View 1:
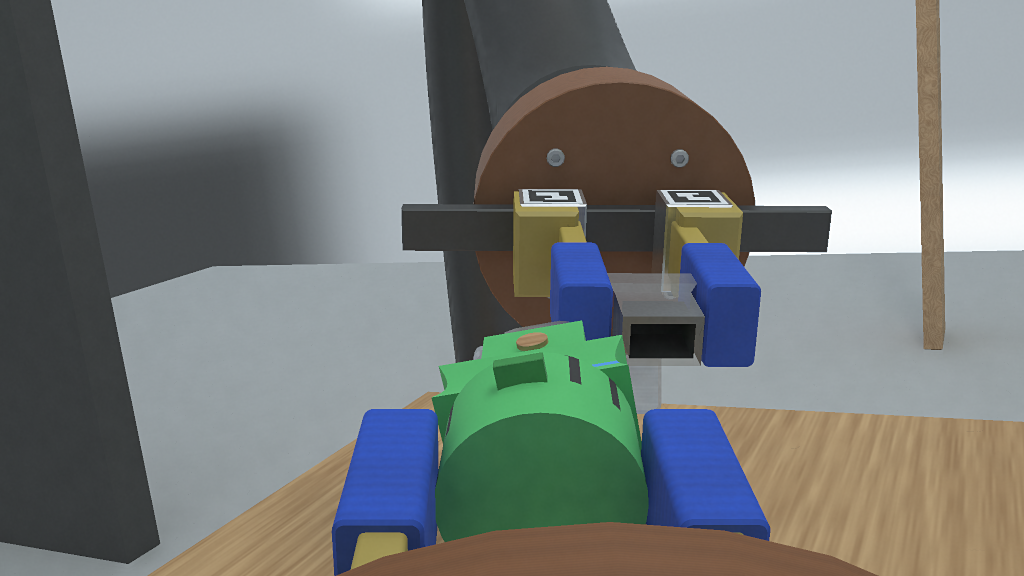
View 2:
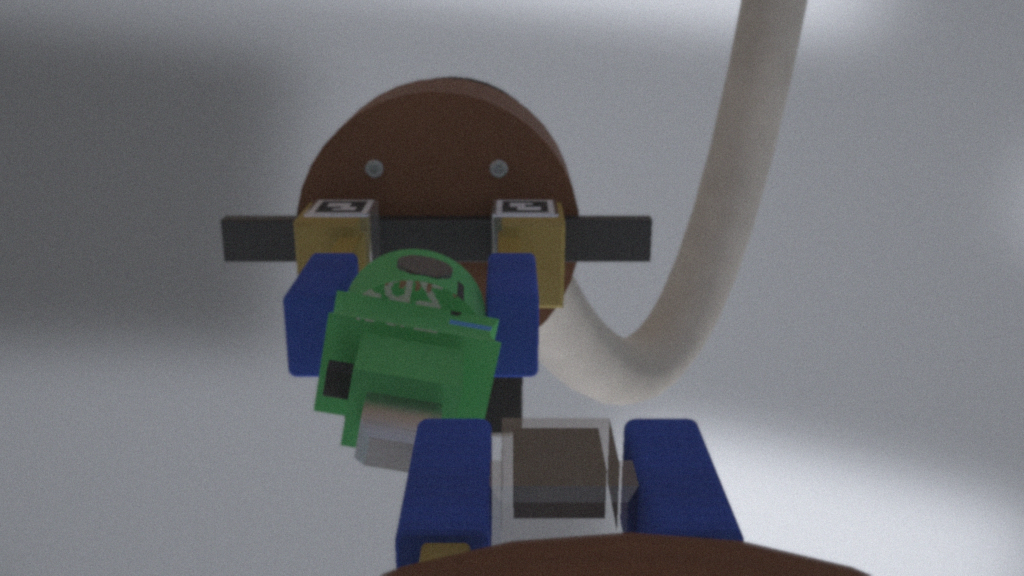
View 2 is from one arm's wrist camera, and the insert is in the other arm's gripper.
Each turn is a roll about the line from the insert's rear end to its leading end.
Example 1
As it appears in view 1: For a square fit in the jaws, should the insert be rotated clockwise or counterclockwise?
clockwise
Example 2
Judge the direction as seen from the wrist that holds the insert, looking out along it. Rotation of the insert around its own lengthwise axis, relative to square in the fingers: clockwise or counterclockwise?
counterclockwise
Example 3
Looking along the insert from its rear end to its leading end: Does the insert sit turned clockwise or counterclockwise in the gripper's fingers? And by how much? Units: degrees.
counterclockwise, 12°
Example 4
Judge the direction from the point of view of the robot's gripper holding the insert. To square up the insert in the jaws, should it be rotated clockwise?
yes
